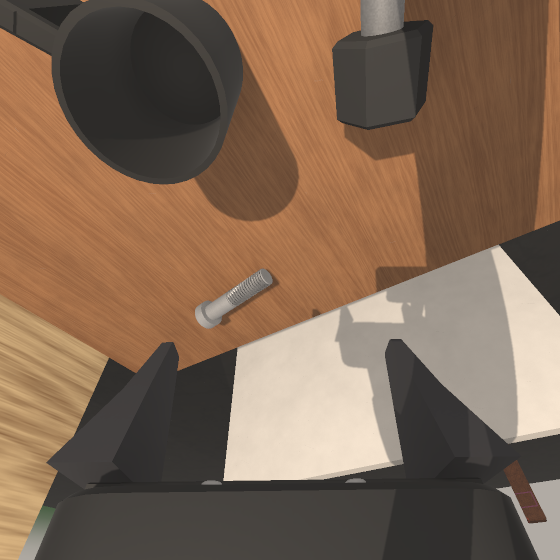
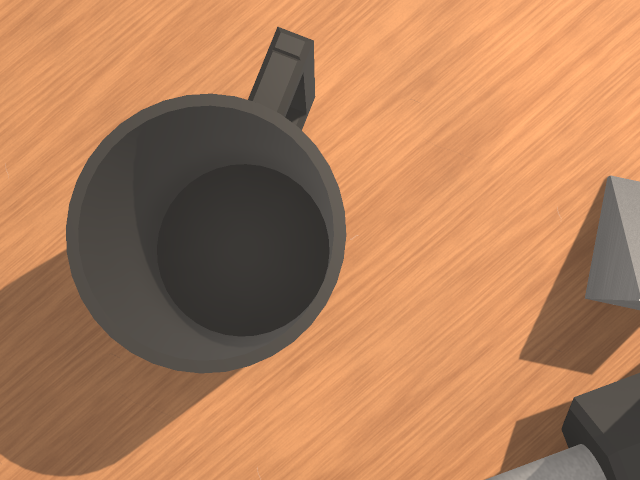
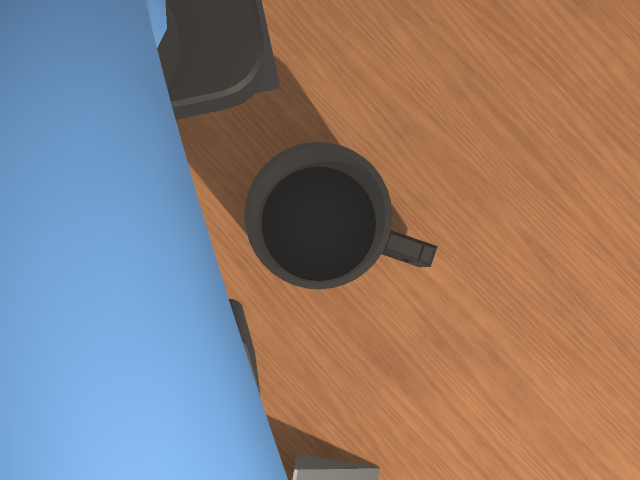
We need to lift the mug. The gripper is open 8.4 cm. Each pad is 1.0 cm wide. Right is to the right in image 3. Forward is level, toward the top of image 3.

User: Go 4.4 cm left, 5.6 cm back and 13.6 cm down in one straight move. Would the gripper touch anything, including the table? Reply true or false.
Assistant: false
